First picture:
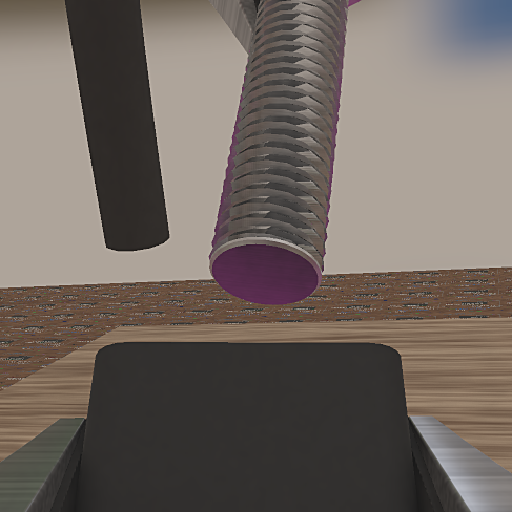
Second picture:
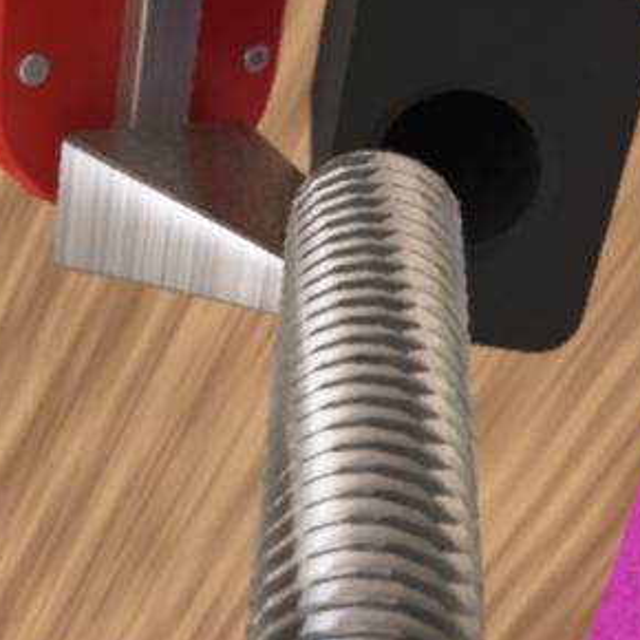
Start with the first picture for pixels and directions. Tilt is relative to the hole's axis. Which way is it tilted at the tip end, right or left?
left

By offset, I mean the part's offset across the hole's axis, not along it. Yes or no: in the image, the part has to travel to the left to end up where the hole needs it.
Yes

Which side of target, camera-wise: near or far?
Near.
